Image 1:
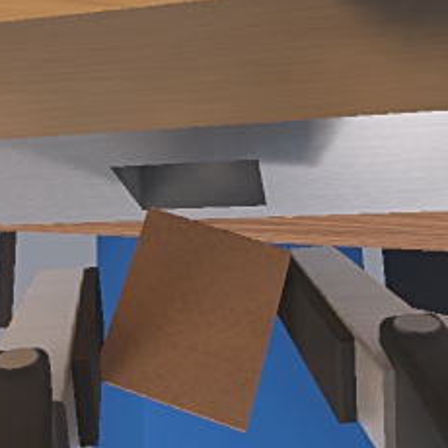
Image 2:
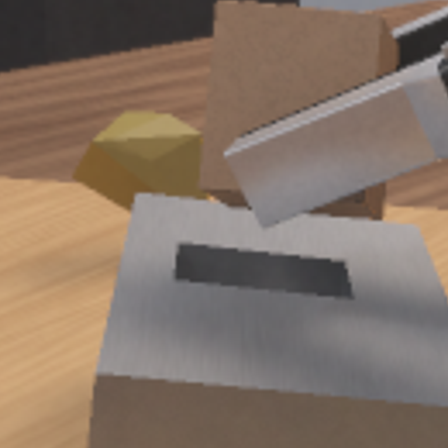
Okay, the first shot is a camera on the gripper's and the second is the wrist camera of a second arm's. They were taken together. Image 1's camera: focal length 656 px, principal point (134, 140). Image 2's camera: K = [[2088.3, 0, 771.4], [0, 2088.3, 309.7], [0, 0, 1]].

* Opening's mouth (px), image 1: (193, 187)
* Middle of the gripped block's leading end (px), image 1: (214, 241)
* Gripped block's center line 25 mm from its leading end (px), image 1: (168, 398)
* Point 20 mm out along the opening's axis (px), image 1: (193, 304)
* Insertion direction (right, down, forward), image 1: [0.04, -0.92, 0.39]
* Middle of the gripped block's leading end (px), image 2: (294, 205)
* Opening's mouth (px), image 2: (263, 270)
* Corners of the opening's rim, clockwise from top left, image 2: (177, 242), (345, 261), (354, 299), (173, 280)
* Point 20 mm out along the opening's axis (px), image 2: (280, 128)
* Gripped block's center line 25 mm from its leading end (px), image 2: (311, 25)
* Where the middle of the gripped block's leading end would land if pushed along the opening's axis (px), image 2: (285, 278)
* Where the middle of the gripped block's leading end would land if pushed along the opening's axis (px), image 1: (213, 181)
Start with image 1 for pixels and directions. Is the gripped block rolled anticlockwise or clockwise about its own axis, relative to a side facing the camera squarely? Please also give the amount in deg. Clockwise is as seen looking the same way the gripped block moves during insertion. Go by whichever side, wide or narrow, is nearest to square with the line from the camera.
Clockwise, 1°
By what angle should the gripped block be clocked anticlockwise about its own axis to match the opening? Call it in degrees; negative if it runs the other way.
12
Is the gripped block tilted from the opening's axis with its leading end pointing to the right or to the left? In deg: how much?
Right, 16°
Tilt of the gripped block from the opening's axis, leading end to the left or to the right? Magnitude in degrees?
Right, 16°
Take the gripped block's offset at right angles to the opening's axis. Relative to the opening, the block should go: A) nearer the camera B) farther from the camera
B
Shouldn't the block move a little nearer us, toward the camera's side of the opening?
No
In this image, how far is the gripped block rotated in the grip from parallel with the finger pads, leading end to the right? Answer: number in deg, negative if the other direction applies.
23
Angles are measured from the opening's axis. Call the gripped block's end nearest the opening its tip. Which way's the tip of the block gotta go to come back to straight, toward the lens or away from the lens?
Away
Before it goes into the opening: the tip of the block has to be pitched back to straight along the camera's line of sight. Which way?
Away from the lens
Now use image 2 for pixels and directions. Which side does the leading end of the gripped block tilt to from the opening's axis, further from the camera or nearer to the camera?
Nearer
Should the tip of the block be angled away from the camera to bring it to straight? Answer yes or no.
yes
